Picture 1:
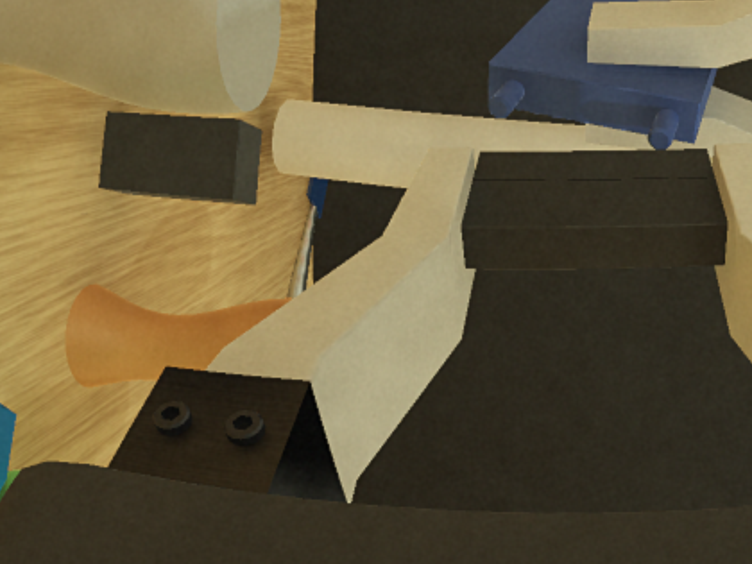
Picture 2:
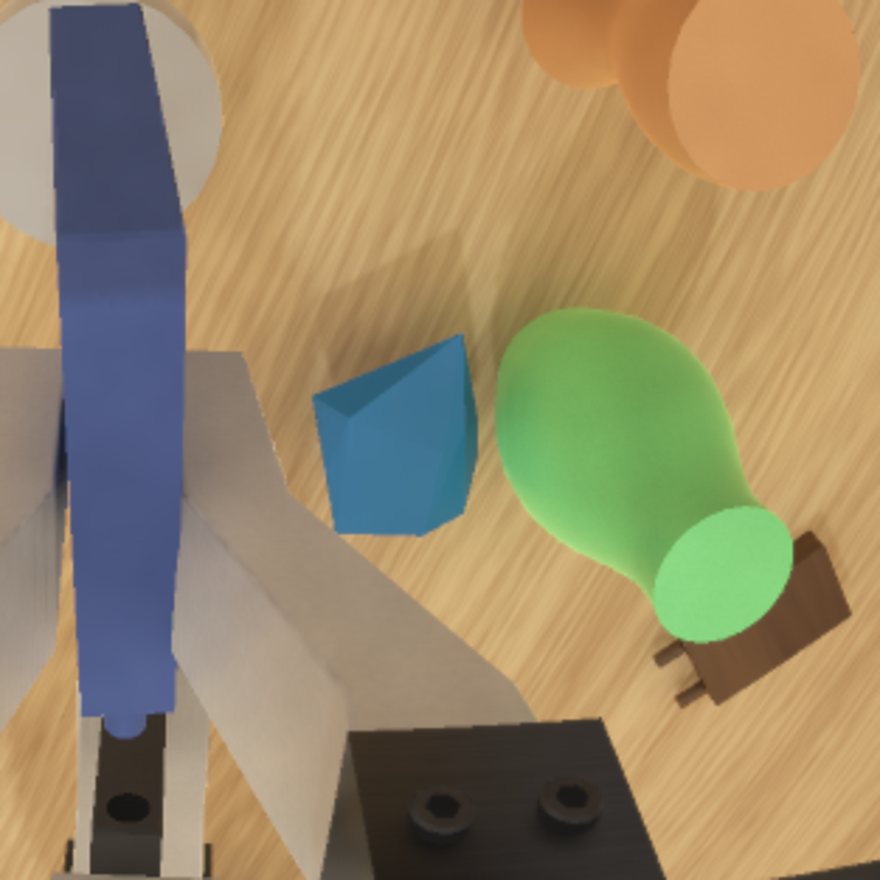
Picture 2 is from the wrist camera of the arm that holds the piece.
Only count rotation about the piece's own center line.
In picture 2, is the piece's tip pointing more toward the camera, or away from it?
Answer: Away

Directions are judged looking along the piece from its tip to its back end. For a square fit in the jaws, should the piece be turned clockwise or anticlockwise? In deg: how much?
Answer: Anticlockwise, 4°

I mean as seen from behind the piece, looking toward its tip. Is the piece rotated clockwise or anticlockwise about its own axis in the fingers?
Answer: Anticlockwise

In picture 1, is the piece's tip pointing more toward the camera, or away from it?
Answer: Toward
